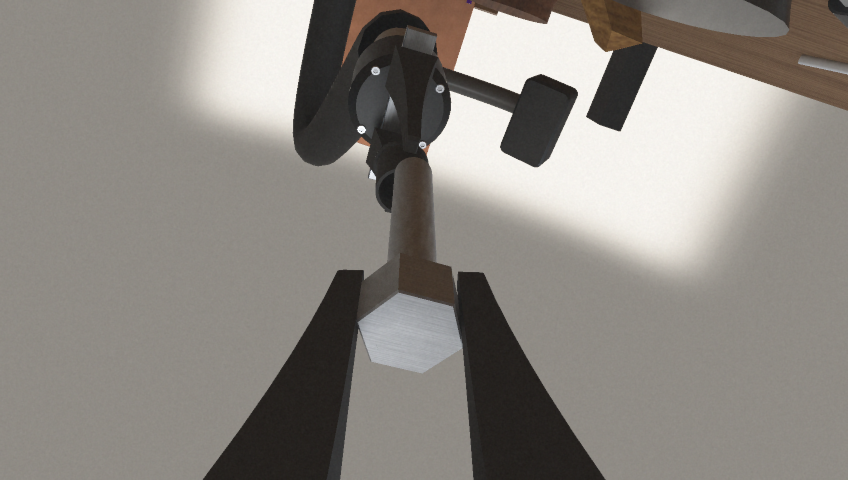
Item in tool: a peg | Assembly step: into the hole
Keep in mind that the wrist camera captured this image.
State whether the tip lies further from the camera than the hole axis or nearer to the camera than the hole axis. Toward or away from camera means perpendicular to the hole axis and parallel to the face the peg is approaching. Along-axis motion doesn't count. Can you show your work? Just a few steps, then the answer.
Tip at (413, 174), hole at (401, 192)
Gap along the axis ≈ 3.7 mm
Pushed straight in, it lands at (413, 170)
Its miss has a component of 21.4 px nearer to the camera
Scale that way ≈ 2.24 px/mm
Offset = 21.4 / 2.24 = 9.6 mm
=> Nearer
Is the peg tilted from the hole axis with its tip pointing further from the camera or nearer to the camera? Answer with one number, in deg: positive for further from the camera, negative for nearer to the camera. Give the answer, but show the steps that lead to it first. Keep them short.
Tip at (413, 174)
50 mm back along its center line: (412, 244)
If it were straight, that would be at (418, 246)
The difference has a component of 2.9 px nearer to the camera
At about 2.68 px/mm, that's 2.9 / 2.68 = 1.1 mm
Its rear end leans asin(1.1 / 50) = 1° that way, so its tip points further from the camera
=> 1
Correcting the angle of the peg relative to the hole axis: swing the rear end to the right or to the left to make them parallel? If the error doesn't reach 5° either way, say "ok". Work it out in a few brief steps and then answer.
Tip at (413, 174)
50 mm back along its center line: (412, 244)
If it were straight, that would be at (418, 246)
The difference has a component of 6.2 px to the left
At about 3.23 px/mm, that's 6.2 / 3.23 = 1.9 mm
Its rear end leans asin(1.9 / 50) = 2° that way, so its tip points to the right
=> ok
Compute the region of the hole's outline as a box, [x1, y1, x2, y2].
[378, 171, 425, 212]
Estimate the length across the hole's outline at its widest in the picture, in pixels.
46 px
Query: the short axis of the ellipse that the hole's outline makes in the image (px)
41 px
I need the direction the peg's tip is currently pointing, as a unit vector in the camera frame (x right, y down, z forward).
[-0.01, -0.53, 0.85]
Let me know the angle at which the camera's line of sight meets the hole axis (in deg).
28°
